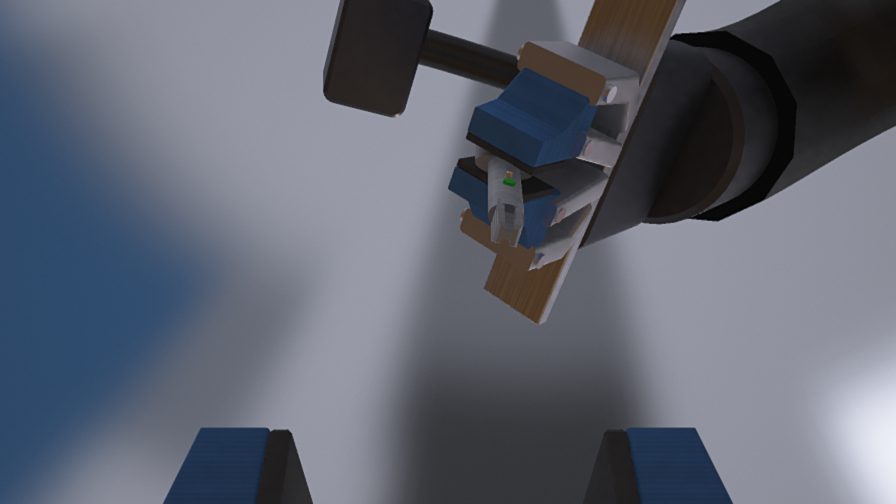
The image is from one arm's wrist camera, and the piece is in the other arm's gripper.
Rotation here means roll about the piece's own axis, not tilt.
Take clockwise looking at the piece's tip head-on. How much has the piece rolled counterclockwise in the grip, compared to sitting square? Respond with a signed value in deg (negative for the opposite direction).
4
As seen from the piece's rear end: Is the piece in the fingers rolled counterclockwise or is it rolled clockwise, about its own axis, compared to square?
Clockwise
